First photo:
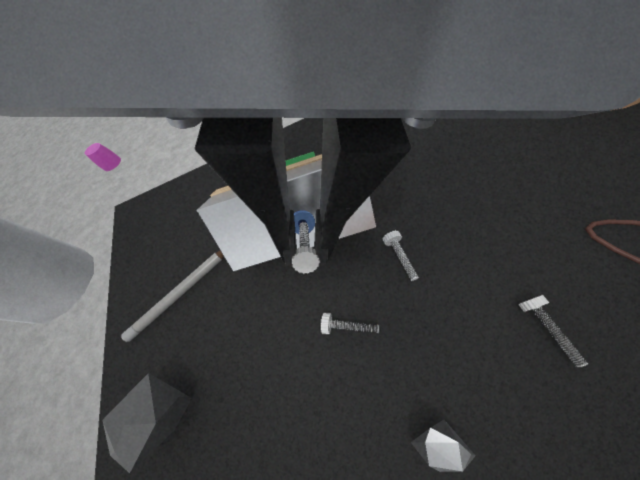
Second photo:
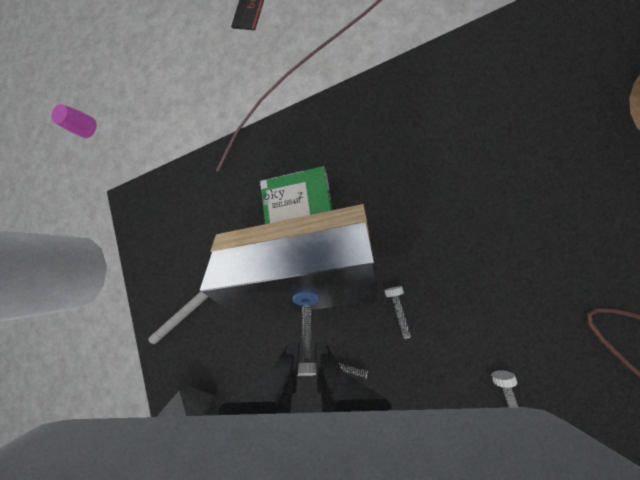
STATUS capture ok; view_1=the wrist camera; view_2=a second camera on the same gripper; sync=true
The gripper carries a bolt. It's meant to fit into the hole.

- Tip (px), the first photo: [303, 226]
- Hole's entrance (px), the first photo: [302, 223]
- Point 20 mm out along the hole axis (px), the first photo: [302, 239]
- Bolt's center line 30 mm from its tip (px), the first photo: [305, 258]
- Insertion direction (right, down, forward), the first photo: [-0.08, -0.46, 0.88]
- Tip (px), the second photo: [306, 306]
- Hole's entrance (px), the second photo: [305, 300]
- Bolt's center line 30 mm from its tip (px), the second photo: [306, 367]
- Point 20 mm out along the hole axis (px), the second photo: [305, 336]
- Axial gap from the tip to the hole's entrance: 4 mm
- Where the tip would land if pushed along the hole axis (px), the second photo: [306, 300]
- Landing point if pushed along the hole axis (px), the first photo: [303, 223]
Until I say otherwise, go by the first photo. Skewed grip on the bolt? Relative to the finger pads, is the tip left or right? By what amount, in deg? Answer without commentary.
0°
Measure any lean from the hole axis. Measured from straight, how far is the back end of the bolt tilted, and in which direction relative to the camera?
5°, away from the camera
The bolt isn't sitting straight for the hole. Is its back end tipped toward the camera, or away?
Away
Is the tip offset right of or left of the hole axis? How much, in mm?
Right, 1 mm
